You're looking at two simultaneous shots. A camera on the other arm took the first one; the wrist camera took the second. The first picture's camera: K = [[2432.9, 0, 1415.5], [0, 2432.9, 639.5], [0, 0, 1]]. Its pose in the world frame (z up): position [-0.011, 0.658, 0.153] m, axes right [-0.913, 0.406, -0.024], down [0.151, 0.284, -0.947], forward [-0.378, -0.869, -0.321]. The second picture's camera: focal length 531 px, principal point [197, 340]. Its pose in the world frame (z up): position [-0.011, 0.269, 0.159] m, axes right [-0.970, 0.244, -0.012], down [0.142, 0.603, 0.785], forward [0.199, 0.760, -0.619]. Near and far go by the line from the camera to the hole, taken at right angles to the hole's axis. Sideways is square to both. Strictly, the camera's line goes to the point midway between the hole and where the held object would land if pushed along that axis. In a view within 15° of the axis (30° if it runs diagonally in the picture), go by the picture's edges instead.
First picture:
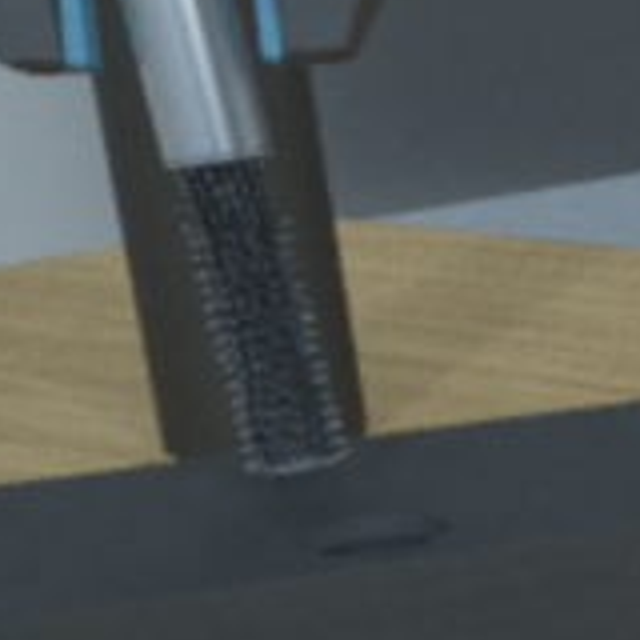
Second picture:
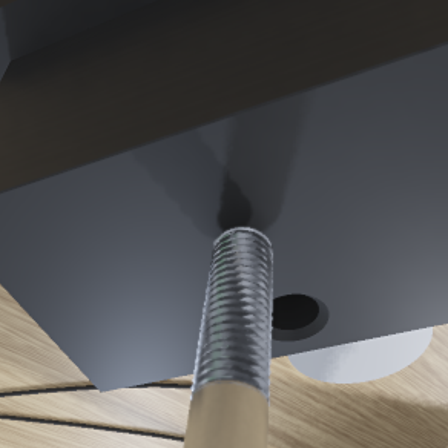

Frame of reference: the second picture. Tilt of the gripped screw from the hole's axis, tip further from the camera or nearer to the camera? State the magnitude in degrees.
further, 5.3°
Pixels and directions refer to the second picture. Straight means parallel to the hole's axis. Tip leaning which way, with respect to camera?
Away from the camera.
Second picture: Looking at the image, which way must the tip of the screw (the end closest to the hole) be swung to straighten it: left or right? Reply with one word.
left
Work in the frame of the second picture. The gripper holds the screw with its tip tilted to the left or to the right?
The tip is tilted to the right.
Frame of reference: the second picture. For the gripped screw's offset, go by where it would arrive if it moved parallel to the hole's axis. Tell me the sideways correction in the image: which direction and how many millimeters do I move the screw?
Right, 8.8 mm
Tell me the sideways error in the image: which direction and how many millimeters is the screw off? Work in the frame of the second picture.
Left, 8.8 mm
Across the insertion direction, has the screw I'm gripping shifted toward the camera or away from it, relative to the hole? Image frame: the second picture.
It has shifted toward the camera.
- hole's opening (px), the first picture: [372, 534]
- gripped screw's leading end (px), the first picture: [300, 465]
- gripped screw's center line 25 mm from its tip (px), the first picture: [246, 261]
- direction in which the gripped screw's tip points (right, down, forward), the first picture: [0.14, 0.96, 0.26]
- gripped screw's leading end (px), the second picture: [243, 250]
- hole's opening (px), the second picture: [291, 319]
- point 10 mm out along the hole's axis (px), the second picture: [296, 353]
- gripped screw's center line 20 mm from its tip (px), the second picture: [236, 322]
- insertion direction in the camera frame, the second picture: [0.01, -0.79, 0.62]
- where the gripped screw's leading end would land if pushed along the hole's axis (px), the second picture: [242, 240]
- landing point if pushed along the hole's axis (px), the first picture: [304, 488]
